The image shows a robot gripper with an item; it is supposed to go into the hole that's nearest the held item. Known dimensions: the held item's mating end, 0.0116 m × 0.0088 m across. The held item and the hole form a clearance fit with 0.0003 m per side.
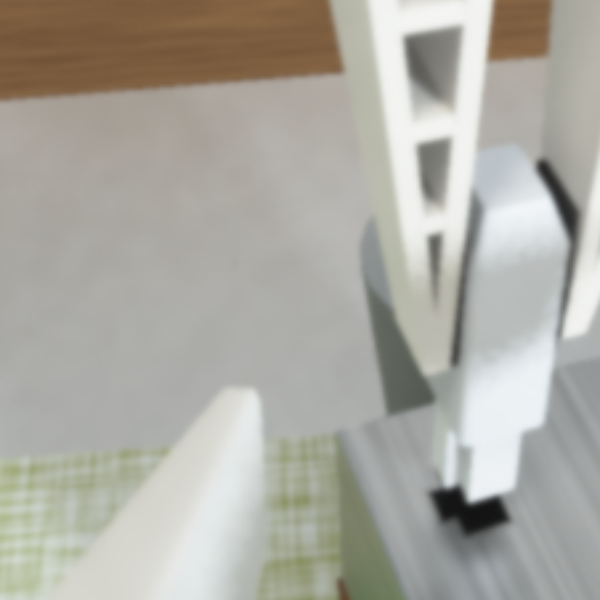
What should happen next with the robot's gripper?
It's lined up and straight, so slide it straight in.

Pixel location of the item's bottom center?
[475, 463]

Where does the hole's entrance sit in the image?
[473, 495]

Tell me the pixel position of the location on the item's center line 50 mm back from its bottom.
[500, 200]

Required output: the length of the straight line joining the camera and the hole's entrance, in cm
20.5 cm

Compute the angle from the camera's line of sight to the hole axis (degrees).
35.0°

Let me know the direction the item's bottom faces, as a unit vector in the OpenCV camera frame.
[-0.10, 0.68, 0.72]

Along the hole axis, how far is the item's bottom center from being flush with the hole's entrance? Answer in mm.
7.6 mm

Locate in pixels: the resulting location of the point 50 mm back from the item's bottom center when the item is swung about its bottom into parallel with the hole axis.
[498, 201]

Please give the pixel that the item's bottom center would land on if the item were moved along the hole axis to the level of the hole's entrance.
[472, 495]

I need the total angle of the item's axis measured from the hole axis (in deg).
0.3°
